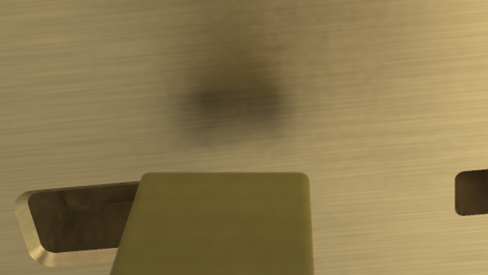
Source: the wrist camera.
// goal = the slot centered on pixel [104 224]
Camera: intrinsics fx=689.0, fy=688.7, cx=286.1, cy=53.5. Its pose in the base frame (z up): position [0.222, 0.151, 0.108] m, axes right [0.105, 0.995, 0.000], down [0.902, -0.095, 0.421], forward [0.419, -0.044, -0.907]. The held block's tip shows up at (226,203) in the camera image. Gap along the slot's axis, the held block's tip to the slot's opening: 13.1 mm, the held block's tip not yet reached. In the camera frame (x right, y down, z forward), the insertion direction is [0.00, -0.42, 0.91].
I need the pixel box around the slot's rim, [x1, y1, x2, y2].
[21, 186, 184, 260]
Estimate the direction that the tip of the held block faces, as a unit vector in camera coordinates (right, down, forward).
[0.00, -0.42, 0.91]
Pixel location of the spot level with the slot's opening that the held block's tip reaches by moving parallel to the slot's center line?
(233,151)
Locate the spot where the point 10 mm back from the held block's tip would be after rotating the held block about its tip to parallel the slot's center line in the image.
(220,252)
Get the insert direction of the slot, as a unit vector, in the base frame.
[0.00, 0.00, -1.00]
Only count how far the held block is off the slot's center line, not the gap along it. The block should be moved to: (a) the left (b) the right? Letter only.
a
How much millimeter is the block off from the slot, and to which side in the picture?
16.8 mm to the right
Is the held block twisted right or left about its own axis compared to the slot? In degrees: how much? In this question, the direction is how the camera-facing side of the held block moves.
6° right
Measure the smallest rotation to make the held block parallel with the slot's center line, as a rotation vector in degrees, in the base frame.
[0, 0, 0]
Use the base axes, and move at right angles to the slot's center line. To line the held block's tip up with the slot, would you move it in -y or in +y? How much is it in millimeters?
23.0 mm -y
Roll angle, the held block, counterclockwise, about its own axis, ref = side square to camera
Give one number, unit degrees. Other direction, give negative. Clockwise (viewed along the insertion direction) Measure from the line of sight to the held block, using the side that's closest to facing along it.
+8
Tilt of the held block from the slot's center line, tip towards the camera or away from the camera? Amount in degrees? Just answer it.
0°
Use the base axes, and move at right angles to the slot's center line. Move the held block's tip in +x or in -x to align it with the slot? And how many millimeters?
11.9 mm +x
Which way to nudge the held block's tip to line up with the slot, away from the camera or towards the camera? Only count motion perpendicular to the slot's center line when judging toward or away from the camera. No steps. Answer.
away
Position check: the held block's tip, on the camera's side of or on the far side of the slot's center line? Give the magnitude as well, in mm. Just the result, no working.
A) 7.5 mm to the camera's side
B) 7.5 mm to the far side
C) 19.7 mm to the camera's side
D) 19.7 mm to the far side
C
